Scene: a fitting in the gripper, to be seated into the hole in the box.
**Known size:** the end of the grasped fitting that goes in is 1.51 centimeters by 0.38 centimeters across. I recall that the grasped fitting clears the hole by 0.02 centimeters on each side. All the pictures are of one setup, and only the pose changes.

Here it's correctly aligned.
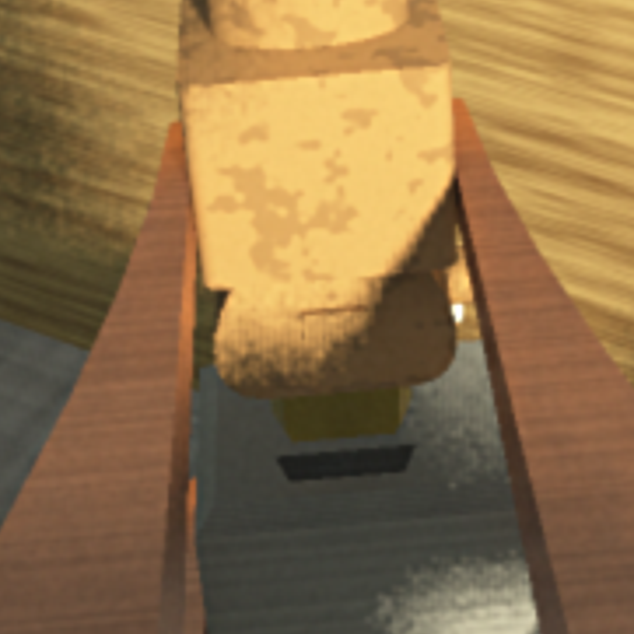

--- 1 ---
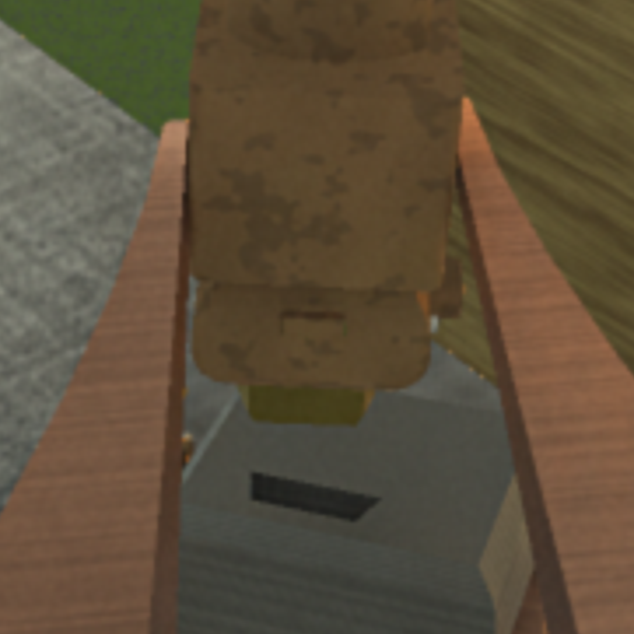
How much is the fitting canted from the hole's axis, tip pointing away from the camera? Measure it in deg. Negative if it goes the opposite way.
+5.1
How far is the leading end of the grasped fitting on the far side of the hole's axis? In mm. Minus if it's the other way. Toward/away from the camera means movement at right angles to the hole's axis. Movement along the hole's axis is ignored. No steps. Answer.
+3.0
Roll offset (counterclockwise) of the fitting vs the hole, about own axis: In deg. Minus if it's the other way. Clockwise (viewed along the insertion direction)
+19.9
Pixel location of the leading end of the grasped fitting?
(305, 413)
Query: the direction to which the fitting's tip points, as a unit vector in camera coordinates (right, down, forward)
[-0.06, 0.83, 0.55]
